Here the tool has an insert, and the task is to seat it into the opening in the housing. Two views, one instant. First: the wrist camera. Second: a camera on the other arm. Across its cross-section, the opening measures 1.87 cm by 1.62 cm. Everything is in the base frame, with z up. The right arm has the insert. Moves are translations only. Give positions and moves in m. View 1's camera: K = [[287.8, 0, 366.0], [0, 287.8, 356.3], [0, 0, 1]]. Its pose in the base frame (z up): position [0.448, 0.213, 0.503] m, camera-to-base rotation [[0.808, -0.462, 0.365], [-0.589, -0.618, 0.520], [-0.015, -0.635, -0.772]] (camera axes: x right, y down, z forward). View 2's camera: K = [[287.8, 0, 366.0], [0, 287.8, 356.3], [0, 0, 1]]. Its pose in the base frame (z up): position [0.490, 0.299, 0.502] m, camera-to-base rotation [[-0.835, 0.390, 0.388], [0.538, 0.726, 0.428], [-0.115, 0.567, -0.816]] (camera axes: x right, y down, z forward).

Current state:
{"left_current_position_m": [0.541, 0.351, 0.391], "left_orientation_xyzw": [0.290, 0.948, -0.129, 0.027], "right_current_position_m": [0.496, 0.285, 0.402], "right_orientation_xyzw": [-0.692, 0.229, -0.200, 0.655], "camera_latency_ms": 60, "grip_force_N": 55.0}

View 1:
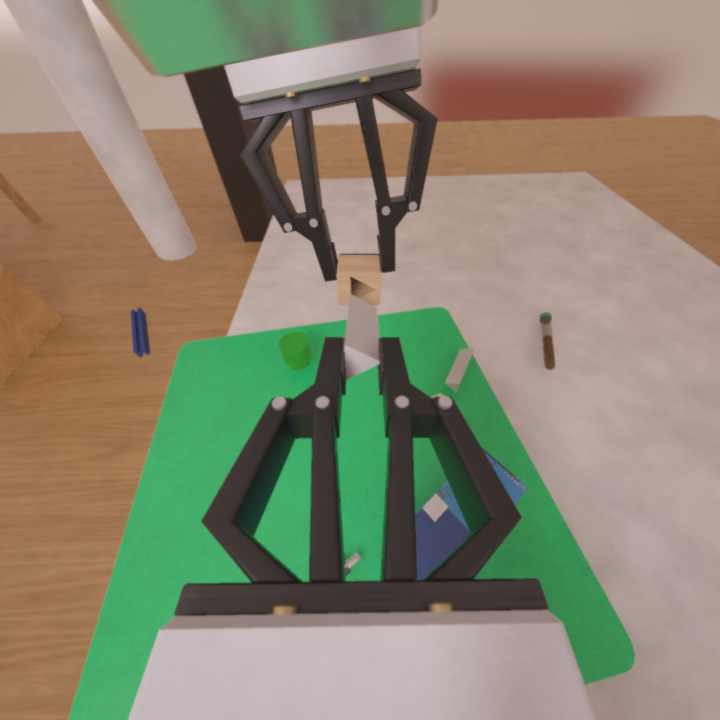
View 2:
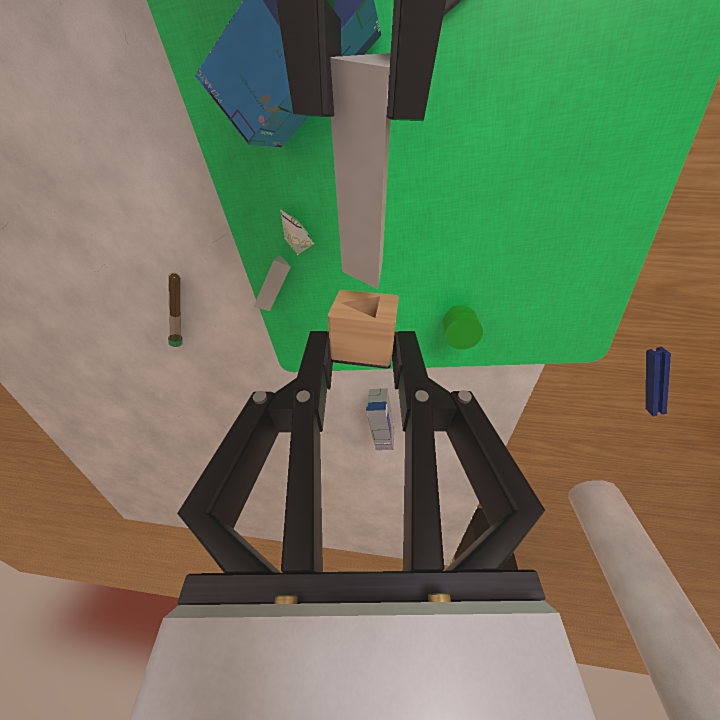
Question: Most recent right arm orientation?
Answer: [-0.692, 0.229, -0.200, 0.655]
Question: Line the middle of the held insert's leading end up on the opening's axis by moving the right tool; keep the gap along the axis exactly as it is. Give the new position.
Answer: [0.496, 0.285, 0.407]
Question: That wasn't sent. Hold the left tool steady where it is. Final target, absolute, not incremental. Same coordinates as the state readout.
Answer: [0.541, 0.351, 0.391]
